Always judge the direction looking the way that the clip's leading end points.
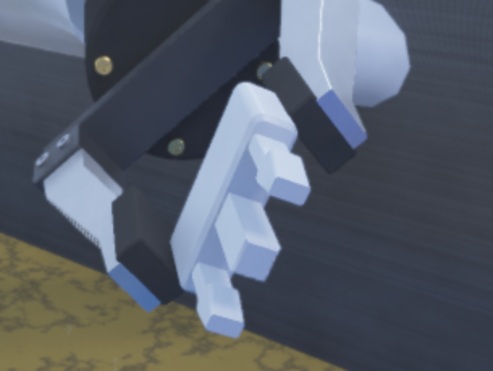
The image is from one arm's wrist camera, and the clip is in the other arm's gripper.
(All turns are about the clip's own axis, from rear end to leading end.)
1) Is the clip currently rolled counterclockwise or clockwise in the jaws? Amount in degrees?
clockwise, 28.2°
